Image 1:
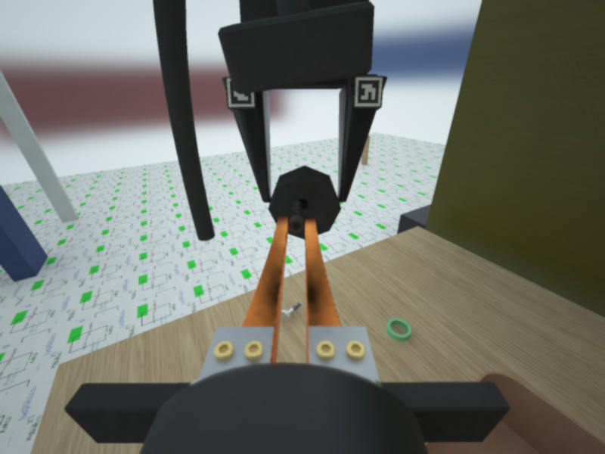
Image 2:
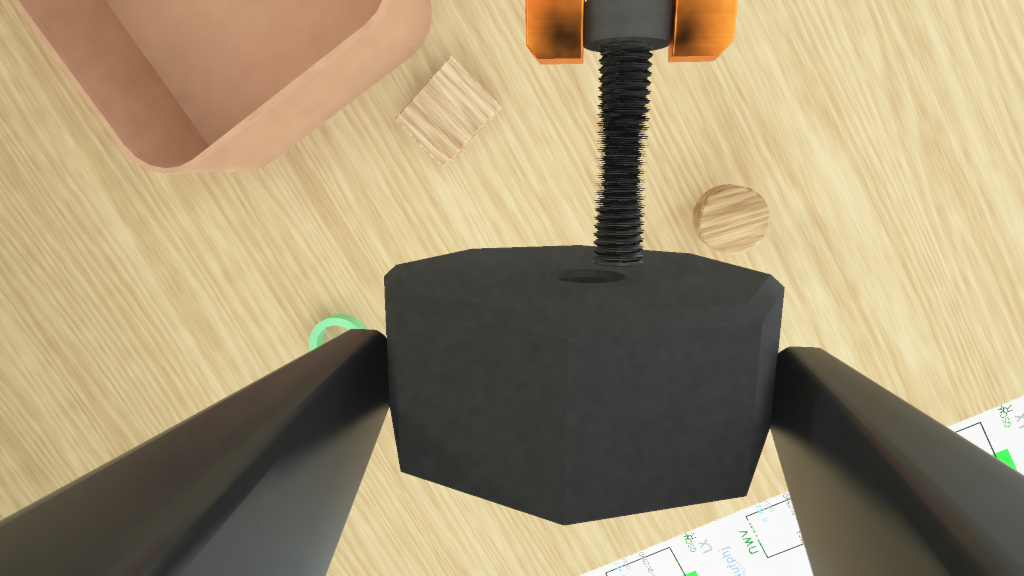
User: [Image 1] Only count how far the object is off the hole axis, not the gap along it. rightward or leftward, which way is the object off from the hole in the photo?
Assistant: leftward
